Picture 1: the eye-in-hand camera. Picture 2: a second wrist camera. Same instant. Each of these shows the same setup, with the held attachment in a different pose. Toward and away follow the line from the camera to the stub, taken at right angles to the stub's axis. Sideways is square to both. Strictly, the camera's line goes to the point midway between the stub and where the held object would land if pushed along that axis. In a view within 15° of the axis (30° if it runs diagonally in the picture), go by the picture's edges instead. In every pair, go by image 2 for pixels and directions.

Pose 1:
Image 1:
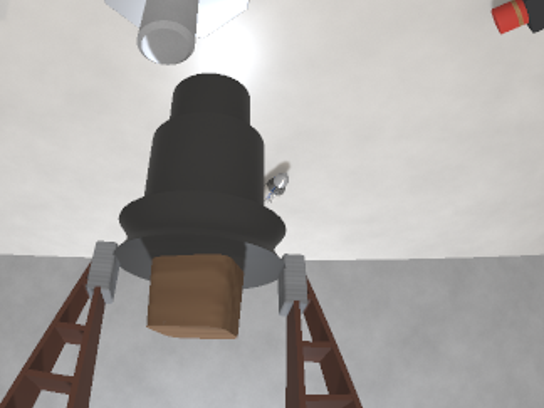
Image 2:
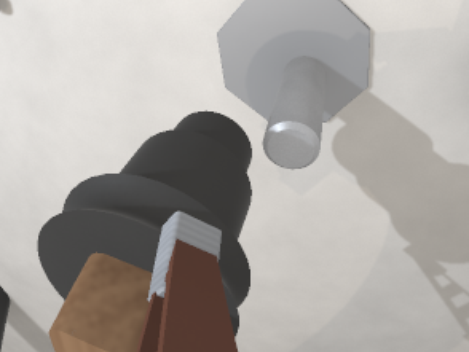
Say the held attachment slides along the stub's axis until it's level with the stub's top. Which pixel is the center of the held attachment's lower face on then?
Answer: [214, 142]

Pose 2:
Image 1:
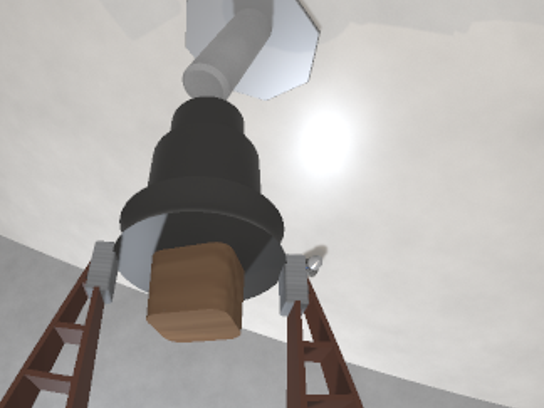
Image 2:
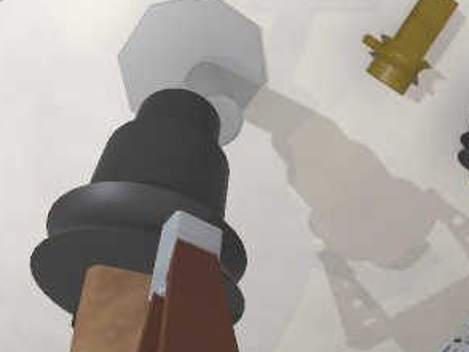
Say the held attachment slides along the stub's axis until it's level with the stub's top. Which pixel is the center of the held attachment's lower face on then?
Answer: [178, 117]

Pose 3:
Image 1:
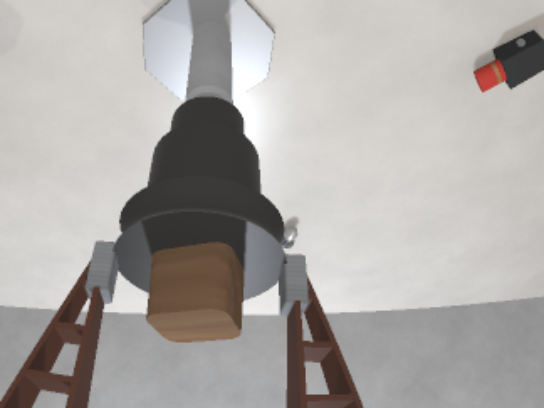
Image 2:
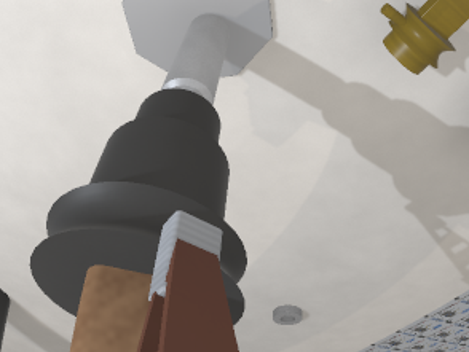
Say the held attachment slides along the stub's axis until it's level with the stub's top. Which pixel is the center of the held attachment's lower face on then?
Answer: [184, 104]

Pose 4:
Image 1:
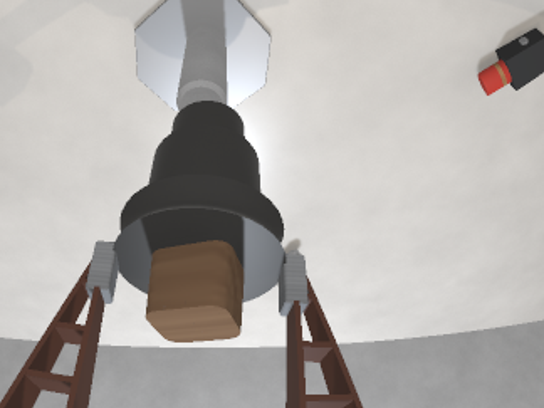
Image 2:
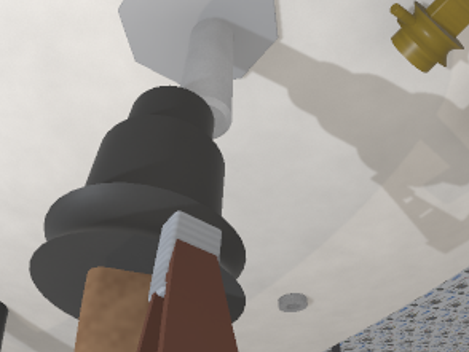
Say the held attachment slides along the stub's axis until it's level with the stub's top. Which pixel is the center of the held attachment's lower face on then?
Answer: [172, 116]

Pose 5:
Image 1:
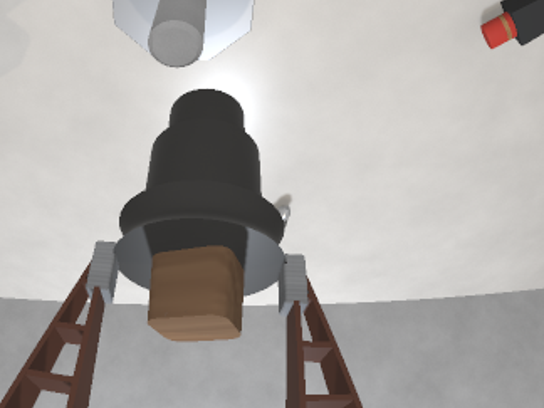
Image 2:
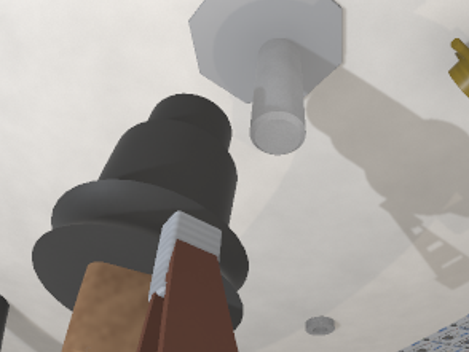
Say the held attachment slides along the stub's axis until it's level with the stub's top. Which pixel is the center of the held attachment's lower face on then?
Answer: [192, 120]

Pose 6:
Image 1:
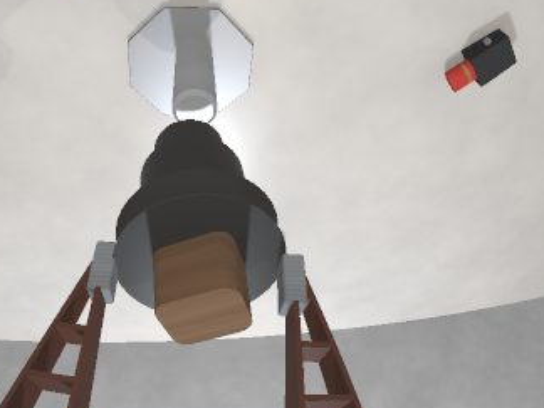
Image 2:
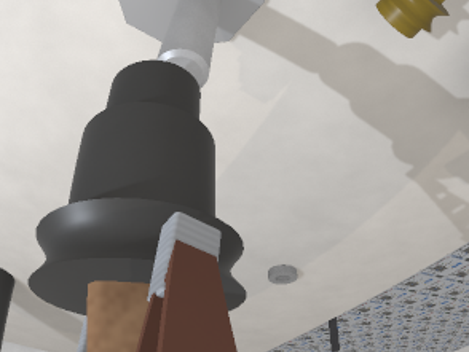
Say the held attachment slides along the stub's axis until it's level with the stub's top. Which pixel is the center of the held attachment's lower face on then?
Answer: [165, 61]
